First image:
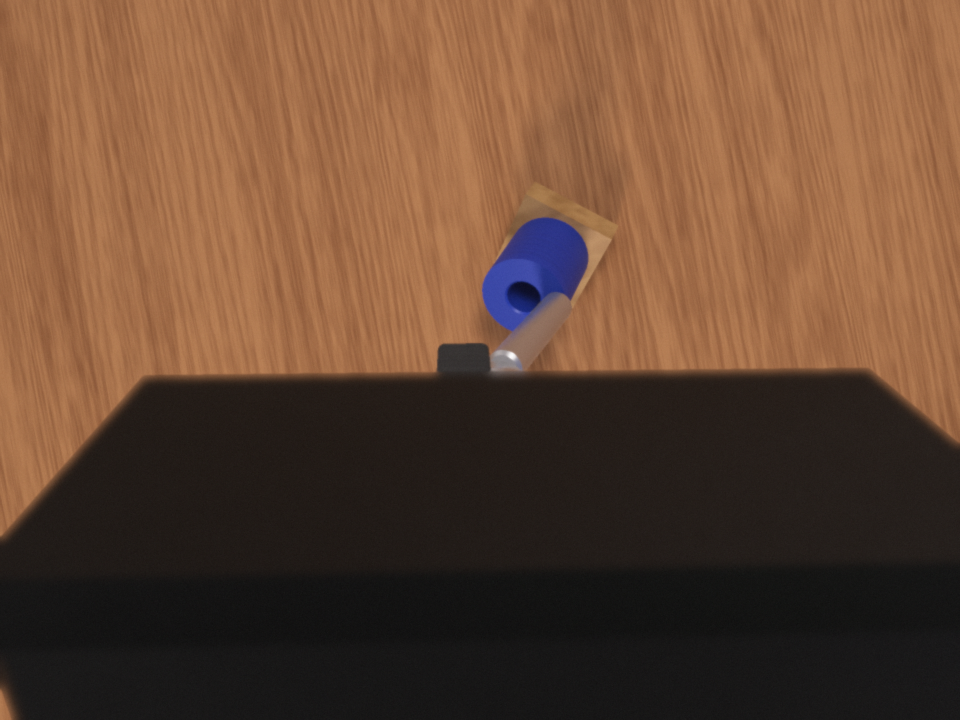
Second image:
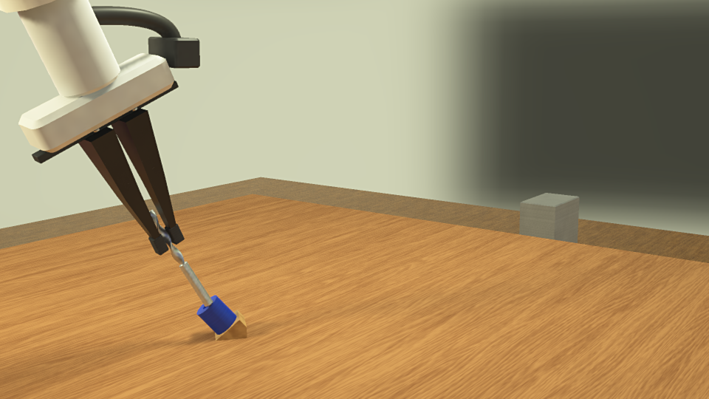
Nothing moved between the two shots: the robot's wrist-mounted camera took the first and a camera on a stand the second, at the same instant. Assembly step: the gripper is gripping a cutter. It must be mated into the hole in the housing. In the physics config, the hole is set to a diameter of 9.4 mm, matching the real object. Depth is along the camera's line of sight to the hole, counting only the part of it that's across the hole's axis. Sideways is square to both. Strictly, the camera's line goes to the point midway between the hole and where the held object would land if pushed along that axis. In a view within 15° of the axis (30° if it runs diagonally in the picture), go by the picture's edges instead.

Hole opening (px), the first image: (523, 298)
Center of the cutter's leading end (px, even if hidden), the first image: (557, 305)
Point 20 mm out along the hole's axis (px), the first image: (499, 337)
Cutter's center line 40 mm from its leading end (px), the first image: (508, 363)
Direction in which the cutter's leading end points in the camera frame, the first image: [0.36, -0.38, 0.85]
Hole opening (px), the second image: (206, 304)
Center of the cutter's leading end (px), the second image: (209, 304)
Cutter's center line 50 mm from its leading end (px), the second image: (178, 256)
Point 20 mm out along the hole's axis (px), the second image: (191, 289)
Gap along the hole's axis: 0.8 mm
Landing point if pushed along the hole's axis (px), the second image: (210, 305)
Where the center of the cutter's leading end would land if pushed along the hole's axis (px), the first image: (558, 304)
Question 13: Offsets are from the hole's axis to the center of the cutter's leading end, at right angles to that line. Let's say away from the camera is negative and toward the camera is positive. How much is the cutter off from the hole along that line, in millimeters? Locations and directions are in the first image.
+3.8 mm
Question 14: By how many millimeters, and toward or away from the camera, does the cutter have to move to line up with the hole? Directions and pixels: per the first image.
3.8 mm away from the camera.
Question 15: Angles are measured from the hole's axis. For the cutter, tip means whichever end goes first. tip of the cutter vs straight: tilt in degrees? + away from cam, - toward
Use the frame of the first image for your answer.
+10°
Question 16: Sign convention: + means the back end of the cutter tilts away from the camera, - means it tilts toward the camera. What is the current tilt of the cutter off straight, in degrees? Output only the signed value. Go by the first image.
-10
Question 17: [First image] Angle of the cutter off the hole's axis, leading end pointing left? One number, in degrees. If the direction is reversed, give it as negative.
-6
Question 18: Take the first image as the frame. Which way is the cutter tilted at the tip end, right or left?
Right
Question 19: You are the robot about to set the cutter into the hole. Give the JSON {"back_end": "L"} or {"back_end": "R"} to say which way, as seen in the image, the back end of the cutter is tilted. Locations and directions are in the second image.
{"back_end": "R"}
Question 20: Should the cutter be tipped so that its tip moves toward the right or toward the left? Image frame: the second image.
Its tip should move toward the right.
